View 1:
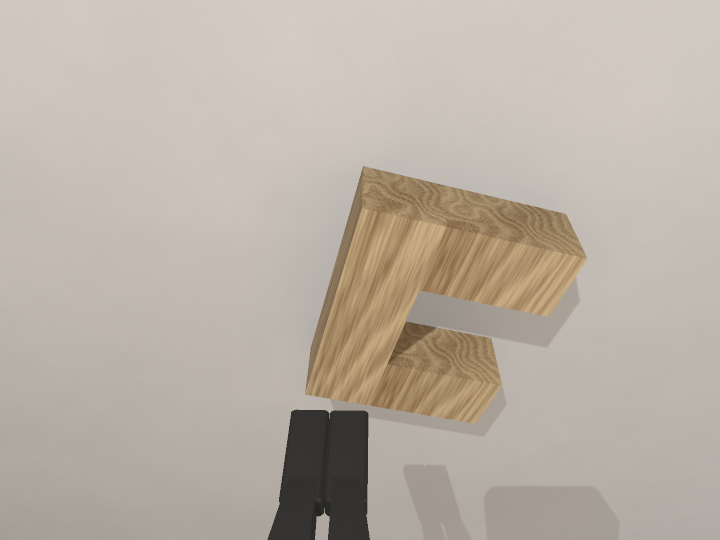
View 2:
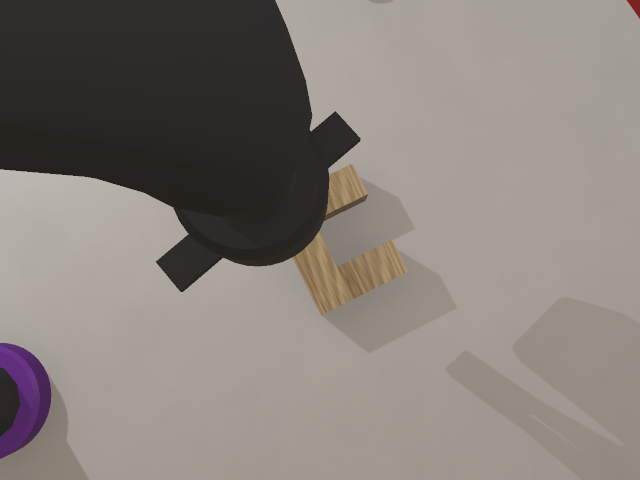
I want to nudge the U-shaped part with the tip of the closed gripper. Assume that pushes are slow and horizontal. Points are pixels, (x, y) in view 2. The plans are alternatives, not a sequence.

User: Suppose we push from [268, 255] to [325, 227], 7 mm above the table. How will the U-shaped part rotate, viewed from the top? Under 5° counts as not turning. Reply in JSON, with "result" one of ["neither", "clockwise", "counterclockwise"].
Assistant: {"result": "clockwise"}

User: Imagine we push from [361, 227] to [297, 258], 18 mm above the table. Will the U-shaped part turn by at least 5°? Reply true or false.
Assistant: false

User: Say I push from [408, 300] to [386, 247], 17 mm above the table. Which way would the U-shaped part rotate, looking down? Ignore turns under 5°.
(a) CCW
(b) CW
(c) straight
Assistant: a

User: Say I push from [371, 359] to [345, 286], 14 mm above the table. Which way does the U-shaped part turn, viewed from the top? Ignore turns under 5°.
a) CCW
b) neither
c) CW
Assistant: b

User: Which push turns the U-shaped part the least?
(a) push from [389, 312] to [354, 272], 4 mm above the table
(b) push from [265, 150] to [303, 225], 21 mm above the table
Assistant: (a)

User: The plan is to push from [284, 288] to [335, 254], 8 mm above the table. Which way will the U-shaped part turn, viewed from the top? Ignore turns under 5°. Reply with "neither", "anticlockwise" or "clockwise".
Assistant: anticlockwise
